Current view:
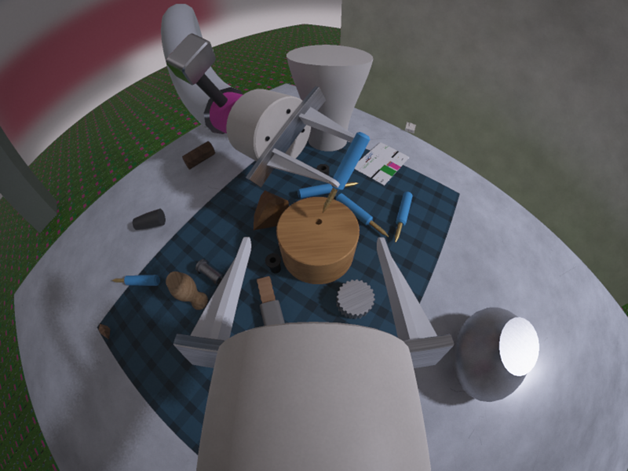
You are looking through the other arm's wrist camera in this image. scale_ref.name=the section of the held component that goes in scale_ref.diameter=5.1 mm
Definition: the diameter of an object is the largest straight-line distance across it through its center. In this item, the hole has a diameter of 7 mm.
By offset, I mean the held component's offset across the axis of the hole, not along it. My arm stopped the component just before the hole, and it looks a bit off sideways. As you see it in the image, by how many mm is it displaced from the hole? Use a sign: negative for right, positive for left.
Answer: -3.6 mm
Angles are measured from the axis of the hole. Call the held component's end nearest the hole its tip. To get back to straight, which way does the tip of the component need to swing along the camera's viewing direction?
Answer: Away from the camera
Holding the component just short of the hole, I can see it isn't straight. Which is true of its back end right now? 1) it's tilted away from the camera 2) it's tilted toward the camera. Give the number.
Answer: 1
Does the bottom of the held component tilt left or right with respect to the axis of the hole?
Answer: Left
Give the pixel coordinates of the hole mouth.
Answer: [318, 221]
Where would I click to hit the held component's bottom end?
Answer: [322, 212]
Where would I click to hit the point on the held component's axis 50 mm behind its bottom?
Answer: [347, 165]
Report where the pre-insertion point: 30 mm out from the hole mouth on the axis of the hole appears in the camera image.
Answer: [318, 201]
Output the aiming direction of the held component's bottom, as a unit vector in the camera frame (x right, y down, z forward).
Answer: [-0.41, 0.75, 0.51]
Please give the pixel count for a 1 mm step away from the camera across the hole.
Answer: 0.9
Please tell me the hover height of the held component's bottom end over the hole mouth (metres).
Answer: 0.0119 m
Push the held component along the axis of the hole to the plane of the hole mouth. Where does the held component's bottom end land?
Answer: [322, 220]
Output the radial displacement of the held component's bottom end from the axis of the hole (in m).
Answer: 0.0039 m
